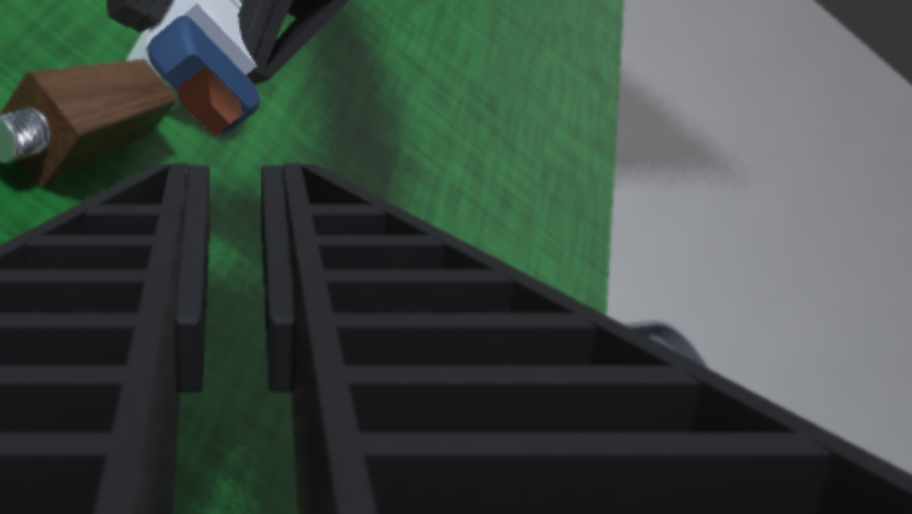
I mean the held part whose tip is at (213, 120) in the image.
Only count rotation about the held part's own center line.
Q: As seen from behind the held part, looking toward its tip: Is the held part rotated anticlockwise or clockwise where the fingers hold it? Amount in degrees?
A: 18 deg anticlockwise
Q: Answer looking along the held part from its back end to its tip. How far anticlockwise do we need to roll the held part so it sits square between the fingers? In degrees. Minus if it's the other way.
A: -18
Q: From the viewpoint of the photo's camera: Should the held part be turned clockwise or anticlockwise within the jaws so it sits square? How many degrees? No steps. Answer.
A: 18 deg anticlockwise
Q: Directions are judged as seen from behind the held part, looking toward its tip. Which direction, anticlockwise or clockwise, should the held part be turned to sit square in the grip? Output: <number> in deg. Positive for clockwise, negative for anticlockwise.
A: 18
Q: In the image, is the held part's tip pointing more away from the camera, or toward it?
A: toward
